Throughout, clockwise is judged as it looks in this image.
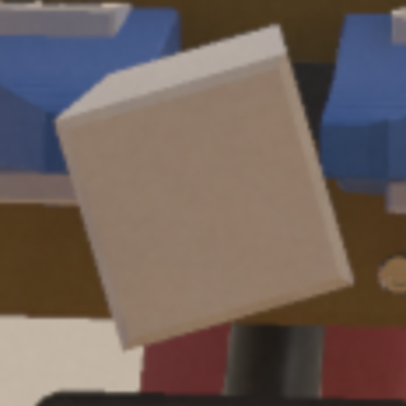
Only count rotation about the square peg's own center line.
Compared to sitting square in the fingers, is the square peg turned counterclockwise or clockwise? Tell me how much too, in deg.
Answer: Counterclockwise, 18 deg
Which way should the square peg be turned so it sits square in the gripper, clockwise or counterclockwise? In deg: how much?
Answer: Clockwise, 18 deg
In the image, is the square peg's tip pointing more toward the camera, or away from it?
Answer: Toward
